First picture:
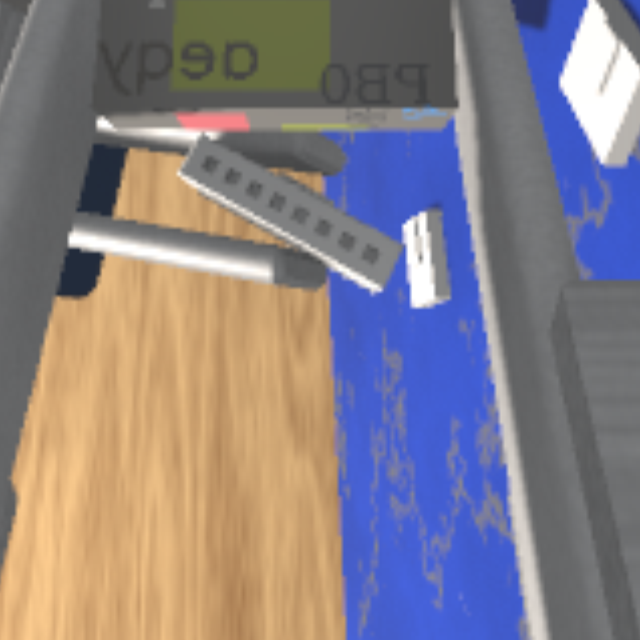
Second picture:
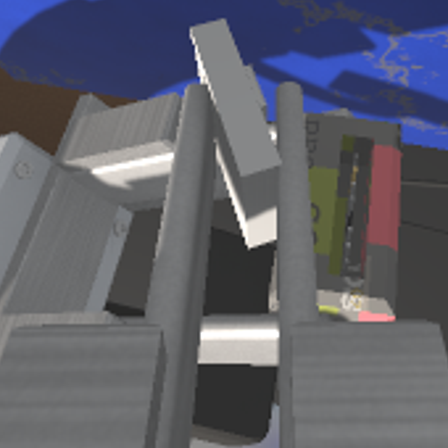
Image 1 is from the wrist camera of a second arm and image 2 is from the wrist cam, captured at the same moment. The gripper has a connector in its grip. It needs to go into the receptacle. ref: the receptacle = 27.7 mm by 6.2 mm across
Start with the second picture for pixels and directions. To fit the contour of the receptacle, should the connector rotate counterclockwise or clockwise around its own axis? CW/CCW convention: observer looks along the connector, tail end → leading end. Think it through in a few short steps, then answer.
Across its leading end, its midline runs from (226, 182) to (254, 173)
Matched to the receptacle, that would run from (225, 176) to (254, 180)
So it's rolled about 28° counterclockwise
=> clockwise
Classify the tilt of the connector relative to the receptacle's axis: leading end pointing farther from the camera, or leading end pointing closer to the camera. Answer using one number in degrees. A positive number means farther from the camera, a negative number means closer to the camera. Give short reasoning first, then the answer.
If it were straight, the connector would be seen about 27° from end-on
It's seen about 27° from end-on
Its tail end leans 27 - 27 = 0°
=> 0
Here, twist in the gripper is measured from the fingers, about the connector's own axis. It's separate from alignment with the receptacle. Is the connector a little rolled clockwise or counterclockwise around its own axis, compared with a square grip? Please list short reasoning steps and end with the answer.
Across its leading end, its midline runs from (226, 182) to (254, 173)
Square in the fingers, that would run from (225, 178) to (255, 178)
So it's rolled about 19° counterclockwise
=> counterclockwise
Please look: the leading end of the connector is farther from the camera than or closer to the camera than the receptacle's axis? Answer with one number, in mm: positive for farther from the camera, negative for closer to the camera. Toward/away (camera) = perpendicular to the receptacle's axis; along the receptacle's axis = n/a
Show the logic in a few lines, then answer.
The second picture: leading end at (240, 178), receptacle at (352, 201)
The first picture: leading end at (288, 209), receptacle at (278, 30)
Let g be the gap along the axis, d the offset away from the second picture's camera, and s the offset to the right in the second picture
s ≈ -20.8 mm
In the second picture it looks -0.1 mm out along the axis: 0.43 g + 0.88 d + 0.18 s = -0.1
In the first picture it looks -1.8 mm across the axis (right is positive): 0.96 d + 0.27 s = -1.8
Solving: g = 0.3 mm, d = 4.0 mm
=> 4.0
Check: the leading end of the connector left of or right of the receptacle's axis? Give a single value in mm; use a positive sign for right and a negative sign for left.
-20.8
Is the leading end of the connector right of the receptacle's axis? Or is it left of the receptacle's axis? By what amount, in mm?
left, 20.8 mm
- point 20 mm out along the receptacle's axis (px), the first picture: (284, 66)
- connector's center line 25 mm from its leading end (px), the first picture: (294, 221)
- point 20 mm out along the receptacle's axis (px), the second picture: (362, 146)
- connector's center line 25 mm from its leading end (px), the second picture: (233, 103)
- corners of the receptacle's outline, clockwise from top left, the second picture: (342, 134), (374, 138), (364, 279), (327, 274)
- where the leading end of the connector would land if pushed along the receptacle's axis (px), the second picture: (240, 178)
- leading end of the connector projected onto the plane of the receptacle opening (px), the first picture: (288, 208)
